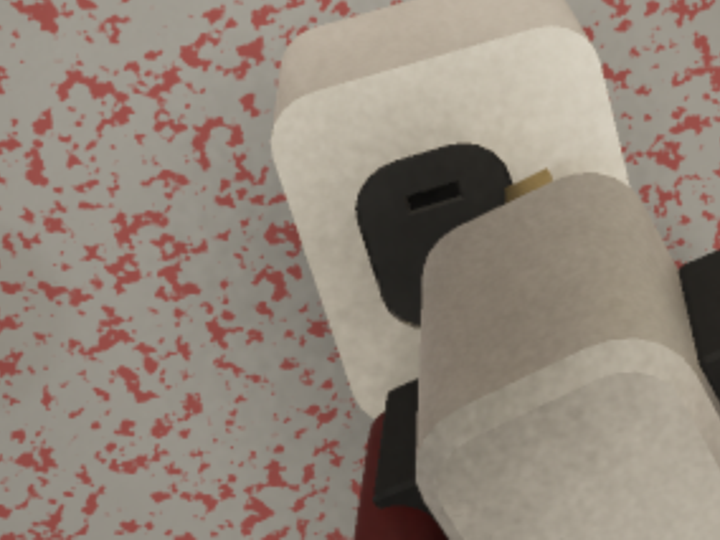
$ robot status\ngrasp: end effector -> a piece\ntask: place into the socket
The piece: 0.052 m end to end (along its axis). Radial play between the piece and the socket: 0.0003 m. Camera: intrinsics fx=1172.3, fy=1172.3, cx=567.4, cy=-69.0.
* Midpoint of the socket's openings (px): (446, 237)
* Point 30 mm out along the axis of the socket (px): (469, 372)
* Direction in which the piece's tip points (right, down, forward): [-0.10, -0.29, 0.95]
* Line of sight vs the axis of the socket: 29.8 degrees
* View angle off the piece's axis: 30.8 degrees
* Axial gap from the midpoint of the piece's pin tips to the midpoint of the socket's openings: 2.7 mm
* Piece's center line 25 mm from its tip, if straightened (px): (586, 323)
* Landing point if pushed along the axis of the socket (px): (545, 208)
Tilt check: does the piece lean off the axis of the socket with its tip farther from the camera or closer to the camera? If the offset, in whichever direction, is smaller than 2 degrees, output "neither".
neither
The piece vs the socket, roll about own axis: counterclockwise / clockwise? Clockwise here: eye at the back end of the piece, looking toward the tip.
Counterclockwise
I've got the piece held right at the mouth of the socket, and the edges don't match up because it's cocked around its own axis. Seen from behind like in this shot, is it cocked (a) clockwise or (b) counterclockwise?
b
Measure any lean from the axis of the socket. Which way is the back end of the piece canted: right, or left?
It's canted left.
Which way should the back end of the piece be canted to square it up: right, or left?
It should be canted right.
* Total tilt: 5.5 degrees
